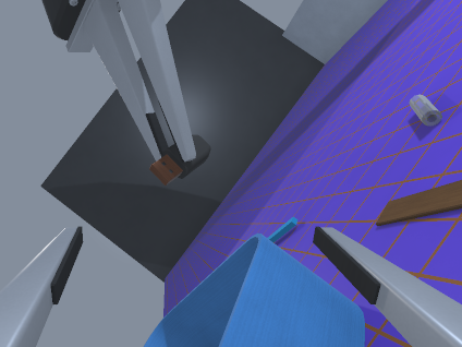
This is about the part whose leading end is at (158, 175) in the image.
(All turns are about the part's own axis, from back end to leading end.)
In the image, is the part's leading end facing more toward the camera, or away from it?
toward

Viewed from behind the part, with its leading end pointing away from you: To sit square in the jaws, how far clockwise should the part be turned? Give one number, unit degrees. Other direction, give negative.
-16

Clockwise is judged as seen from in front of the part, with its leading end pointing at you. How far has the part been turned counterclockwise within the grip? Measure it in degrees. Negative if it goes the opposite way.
+16
